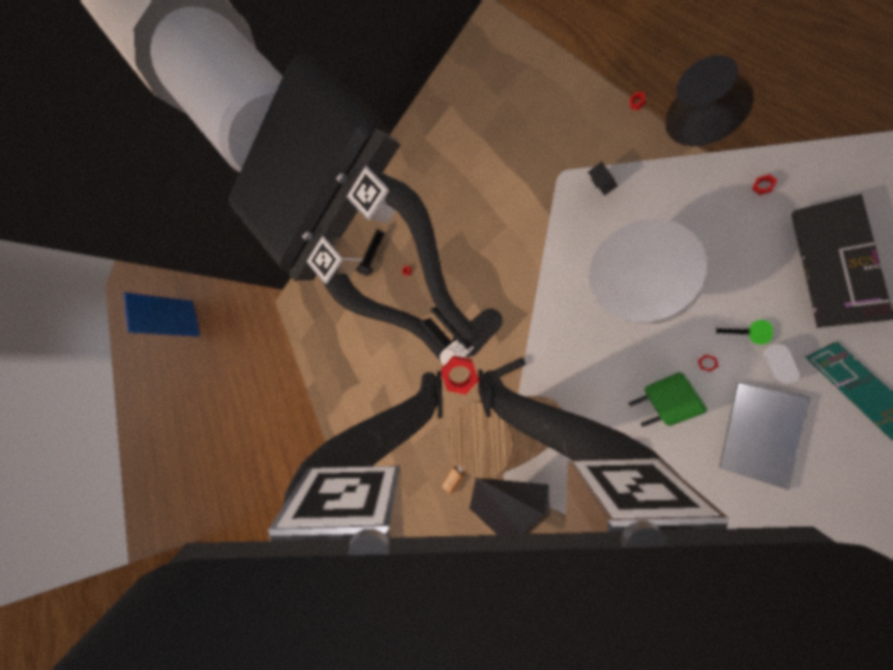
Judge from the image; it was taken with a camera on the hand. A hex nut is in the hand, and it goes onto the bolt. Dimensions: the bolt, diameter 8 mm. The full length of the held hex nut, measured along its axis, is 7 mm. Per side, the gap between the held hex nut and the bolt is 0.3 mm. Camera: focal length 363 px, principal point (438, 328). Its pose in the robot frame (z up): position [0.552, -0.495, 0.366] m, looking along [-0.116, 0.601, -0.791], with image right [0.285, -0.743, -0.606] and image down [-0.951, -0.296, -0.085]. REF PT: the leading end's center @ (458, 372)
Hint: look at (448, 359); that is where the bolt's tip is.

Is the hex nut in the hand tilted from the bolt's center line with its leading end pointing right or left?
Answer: left

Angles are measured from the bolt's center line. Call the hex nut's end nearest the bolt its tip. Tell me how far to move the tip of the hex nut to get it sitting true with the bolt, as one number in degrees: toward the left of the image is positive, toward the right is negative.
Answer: -21°

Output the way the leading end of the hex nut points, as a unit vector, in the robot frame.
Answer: [0.04, 0.64, -0.76]

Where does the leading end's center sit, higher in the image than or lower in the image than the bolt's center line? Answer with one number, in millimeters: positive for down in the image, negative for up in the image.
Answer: +4

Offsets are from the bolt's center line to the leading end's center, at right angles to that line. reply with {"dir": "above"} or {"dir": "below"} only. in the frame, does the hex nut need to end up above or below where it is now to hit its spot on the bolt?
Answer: {"dir": "above"}

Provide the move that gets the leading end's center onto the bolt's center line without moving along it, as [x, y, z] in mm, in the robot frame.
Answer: [2.6, 5.4, 2.7]

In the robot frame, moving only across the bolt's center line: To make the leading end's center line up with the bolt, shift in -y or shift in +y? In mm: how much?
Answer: +y, 5 mm

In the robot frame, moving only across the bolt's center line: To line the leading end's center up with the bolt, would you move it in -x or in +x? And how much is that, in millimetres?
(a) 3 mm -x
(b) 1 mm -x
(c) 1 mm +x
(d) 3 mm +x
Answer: d

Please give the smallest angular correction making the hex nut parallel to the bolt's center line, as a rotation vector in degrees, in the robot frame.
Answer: [-19, -8, -8]
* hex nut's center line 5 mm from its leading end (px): (459, 375)
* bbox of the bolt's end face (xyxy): [440, 350, 457, 367]
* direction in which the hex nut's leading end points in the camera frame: [-0.01, -0.16, 0.99]
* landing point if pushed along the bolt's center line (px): (460, 369)
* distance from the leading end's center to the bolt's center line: 7 mm
